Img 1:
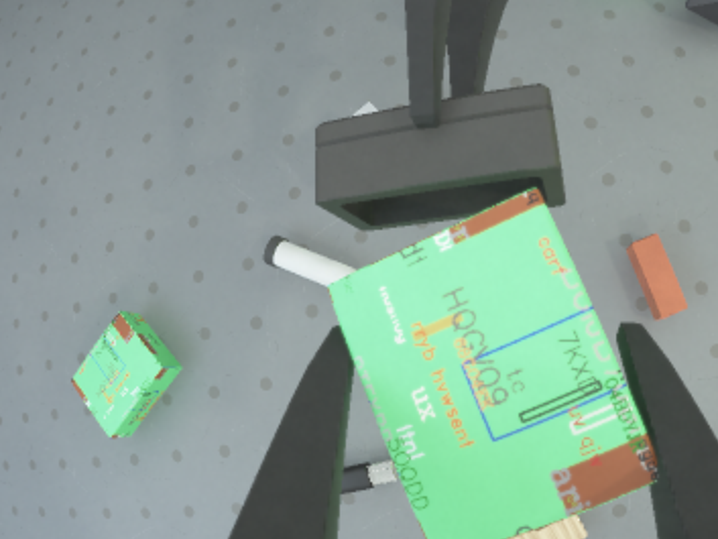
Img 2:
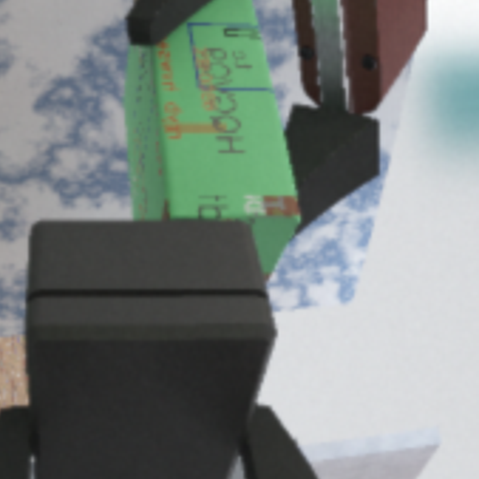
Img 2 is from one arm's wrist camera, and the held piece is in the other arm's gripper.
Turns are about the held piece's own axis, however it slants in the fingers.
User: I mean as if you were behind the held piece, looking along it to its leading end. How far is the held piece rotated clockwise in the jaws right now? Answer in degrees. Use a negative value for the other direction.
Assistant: -16

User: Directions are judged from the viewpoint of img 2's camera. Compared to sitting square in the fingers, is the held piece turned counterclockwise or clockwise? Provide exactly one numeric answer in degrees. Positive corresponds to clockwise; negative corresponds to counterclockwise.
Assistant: +16

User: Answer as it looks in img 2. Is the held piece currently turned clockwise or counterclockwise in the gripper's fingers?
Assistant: Clockwise
